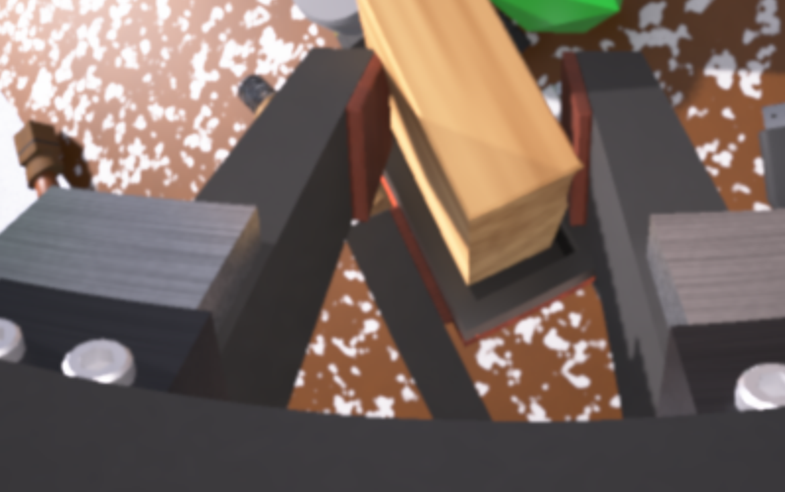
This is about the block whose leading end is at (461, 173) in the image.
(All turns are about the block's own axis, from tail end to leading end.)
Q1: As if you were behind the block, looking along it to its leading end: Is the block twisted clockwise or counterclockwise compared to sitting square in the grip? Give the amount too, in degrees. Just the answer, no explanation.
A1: 27° counterclockwise
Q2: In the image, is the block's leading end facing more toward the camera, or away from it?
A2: Away
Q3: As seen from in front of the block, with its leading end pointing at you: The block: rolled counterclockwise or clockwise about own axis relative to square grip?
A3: Clockwise
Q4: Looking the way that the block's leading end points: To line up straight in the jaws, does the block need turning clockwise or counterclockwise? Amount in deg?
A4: 27° clockwise
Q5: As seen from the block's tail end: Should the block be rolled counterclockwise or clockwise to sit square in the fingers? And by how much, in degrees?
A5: 27° clockwise
